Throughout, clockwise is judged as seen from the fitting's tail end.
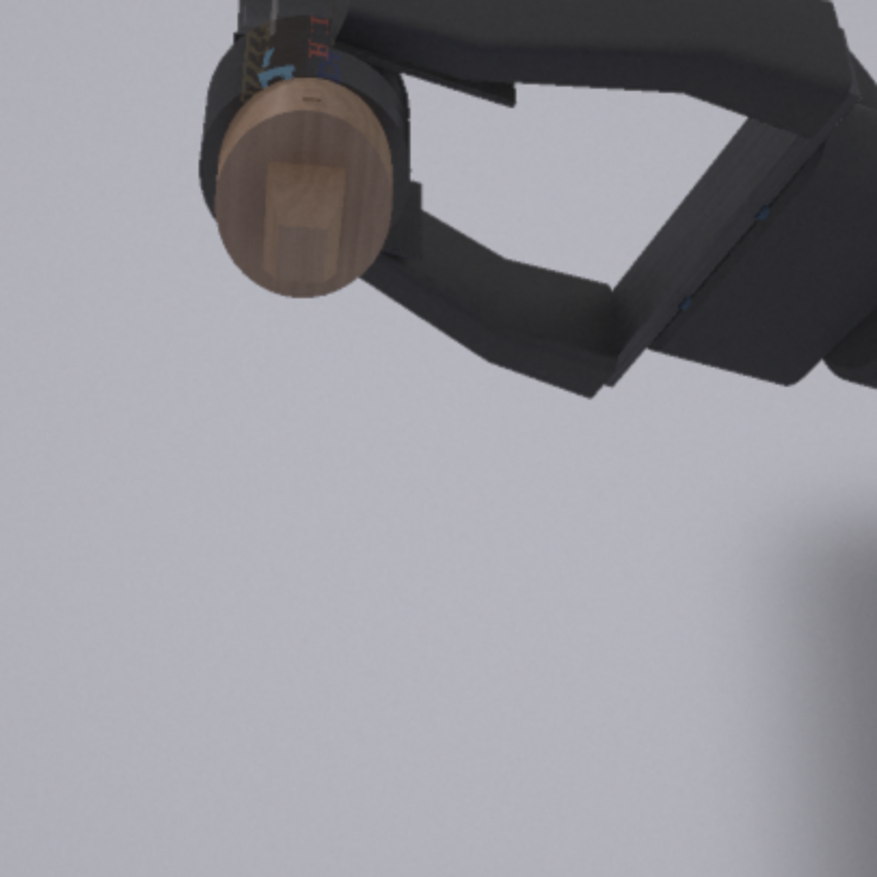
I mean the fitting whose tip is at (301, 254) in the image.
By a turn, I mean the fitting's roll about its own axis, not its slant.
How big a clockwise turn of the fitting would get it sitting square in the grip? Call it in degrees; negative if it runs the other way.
-15
